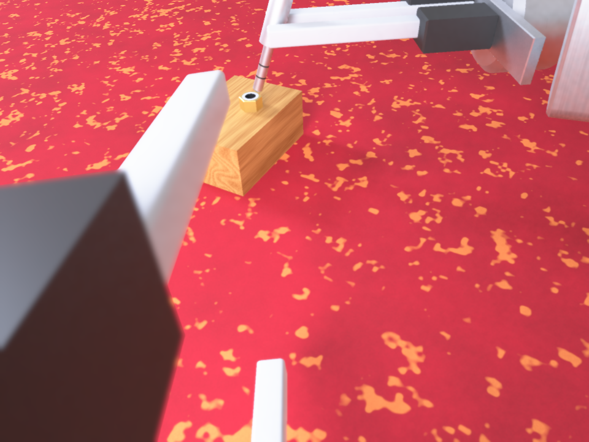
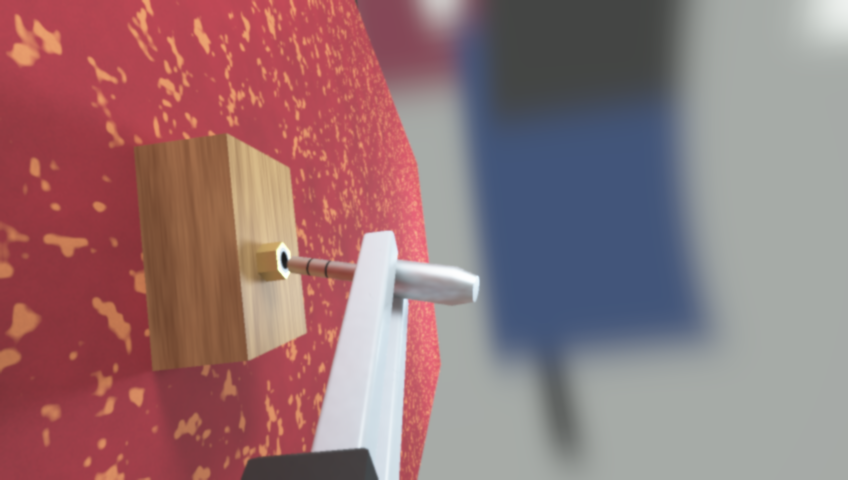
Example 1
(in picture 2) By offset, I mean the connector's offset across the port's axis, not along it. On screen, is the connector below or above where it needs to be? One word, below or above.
below
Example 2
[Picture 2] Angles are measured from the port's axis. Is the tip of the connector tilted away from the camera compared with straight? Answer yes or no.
yes
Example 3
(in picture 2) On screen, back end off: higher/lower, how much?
Lower, 12.2°
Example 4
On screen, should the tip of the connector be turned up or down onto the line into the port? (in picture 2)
down
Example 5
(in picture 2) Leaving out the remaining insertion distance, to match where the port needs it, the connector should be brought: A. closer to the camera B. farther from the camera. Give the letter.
B
